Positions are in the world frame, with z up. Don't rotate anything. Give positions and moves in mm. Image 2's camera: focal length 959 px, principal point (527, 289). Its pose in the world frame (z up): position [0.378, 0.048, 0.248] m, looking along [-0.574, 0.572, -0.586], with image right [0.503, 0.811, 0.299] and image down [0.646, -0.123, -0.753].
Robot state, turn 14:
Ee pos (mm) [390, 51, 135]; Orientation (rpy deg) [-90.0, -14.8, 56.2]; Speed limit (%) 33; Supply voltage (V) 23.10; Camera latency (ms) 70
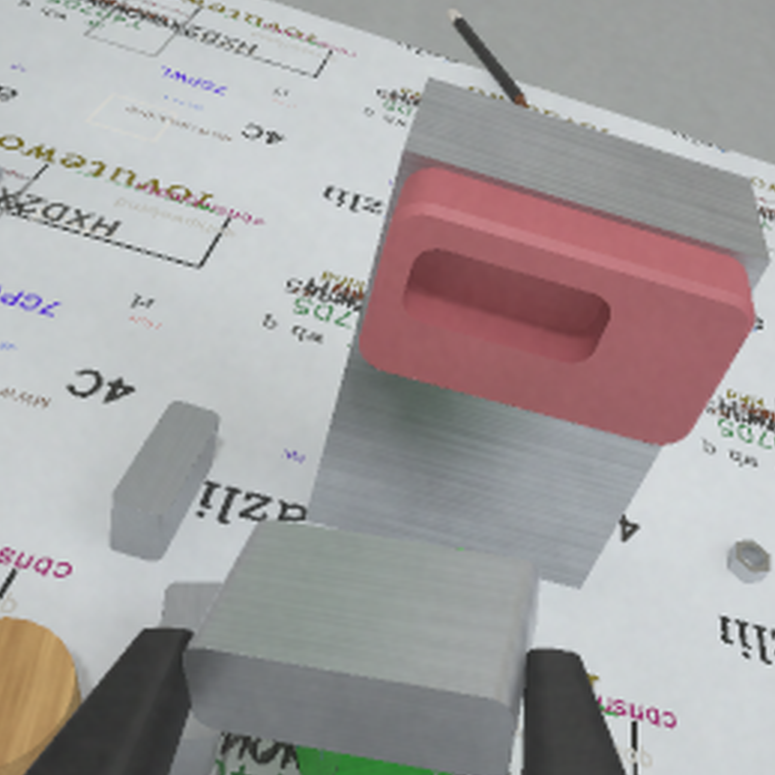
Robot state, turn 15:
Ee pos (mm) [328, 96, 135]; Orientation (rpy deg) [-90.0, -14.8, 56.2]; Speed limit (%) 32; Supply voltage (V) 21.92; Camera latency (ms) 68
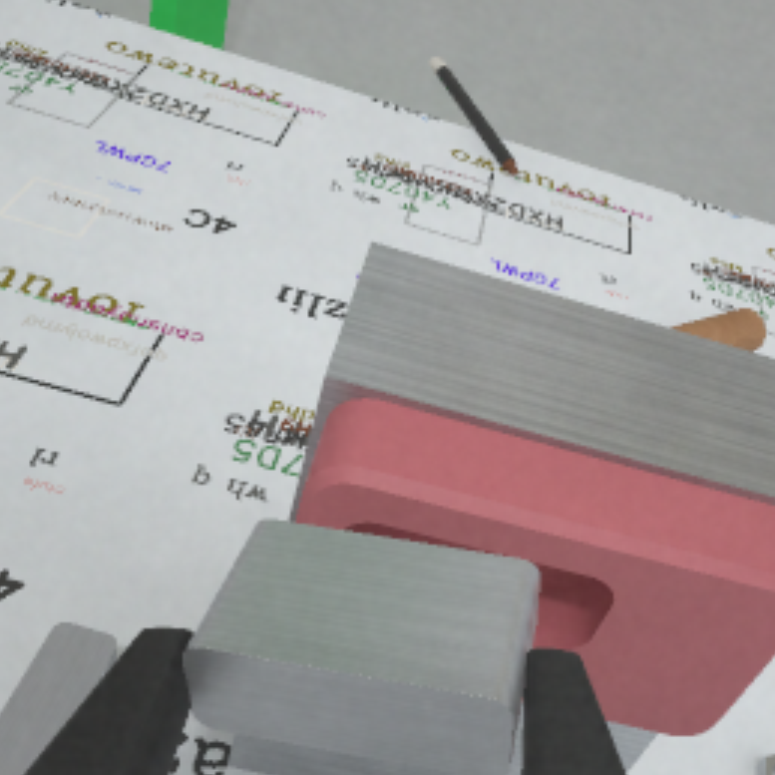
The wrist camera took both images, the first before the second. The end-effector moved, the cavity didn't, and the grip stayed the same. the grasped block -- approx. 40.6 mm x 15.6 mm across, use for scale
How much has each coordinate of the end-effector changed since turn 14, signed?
[-62, 45, 0]
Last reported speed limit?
32%
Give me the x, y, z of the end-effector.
[328, 96, 135]
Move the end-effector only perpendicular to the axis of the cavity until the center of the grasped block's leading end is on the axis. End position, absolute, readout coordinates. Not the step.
[336, 108, 116]
